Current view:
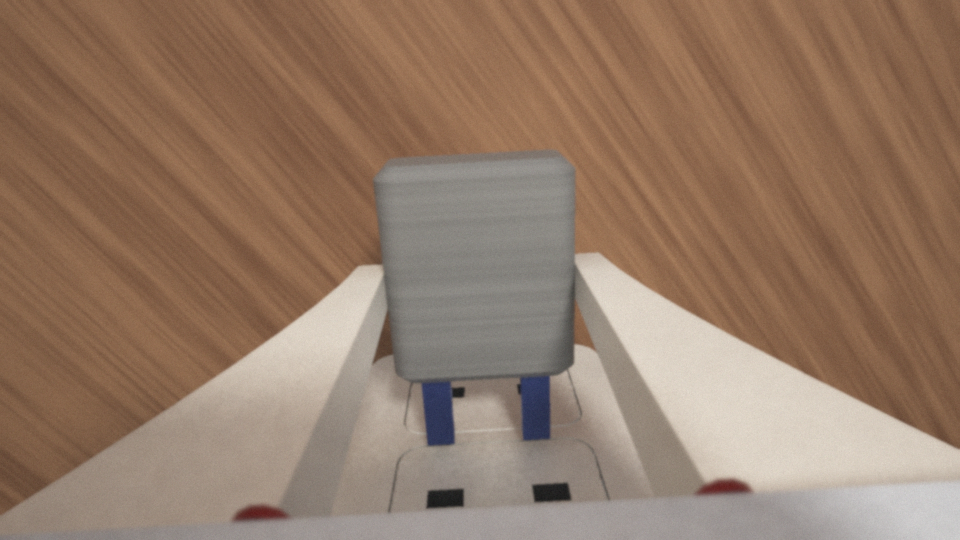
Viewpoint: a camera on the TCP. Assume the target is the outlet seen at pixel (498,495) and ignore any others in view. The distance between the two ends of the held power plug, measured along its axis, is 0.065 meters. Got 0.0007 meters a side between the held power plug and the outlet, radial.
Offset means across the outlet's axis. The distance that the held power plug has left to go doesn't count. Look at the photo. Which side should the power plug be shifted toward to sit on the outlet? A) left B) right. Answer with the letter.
B
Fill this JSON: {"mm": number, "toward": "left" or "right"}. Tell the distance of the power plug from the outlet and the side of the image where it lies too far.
{"mm": 1.4, "toward": "left"}
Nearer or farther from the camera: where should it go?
nearer
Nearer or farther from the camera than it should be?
farther
